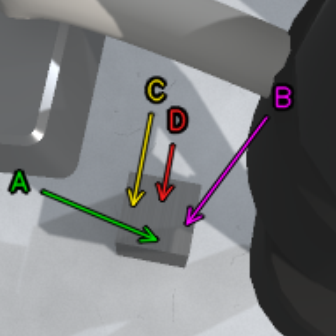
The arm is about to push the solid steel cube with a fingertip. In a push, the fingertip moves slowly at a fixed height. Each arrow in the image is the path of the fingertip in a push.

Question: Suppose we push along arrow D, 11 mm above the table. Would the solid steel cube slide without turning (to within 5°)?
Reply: Yes.
